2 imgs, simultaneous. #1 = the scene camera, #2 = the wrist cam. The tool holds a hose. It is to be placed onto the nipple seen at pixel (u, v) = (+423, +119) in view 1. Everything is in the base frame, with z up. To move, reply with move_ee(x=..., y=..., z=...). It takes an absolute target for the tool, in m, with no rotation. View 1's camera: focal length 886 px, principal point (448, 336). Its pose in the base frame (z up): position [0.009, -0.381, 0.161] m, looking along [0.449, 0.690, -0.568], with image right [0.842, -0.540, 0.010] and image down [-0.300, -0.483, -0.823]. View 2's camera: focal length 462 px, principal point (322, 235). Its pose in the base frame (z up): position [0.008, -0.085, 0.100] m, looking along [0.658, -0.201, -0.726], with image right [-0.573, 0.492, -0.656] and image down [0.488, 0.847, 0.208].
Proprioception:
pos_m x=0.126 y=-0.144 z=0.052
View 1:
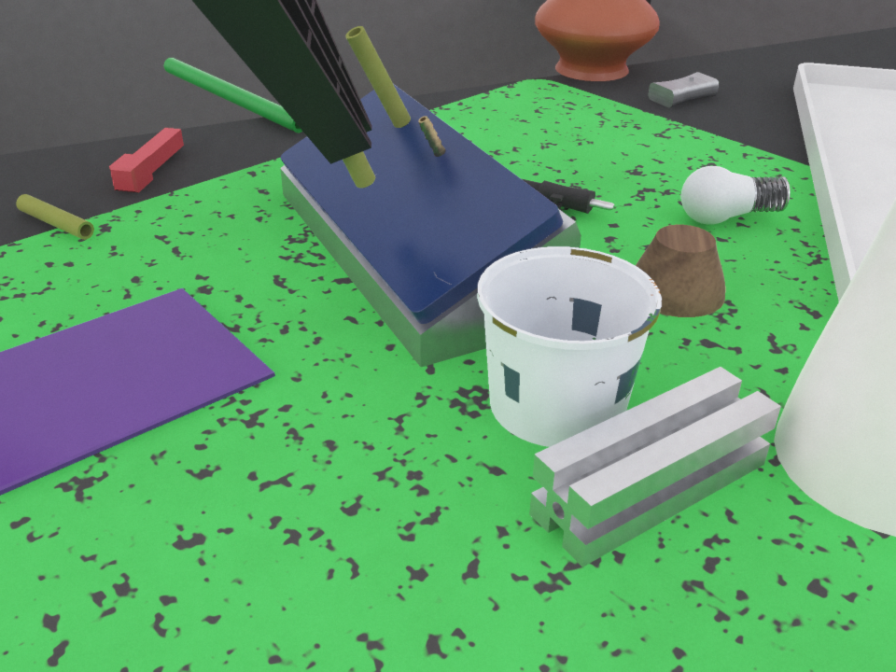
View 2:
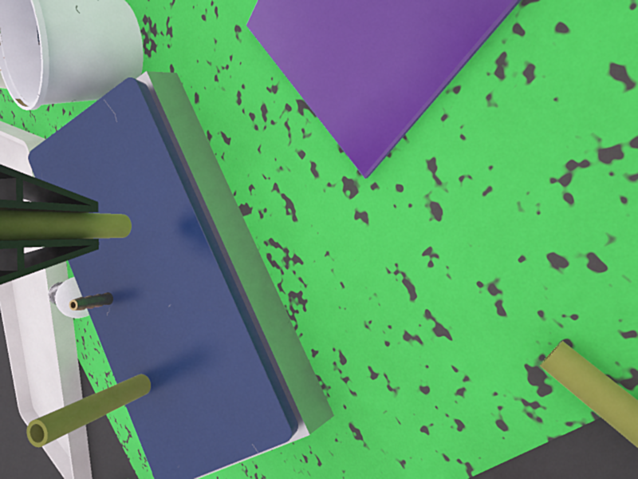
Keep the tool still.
move_ee(x=0.126, y=-0.144, z=0.052)
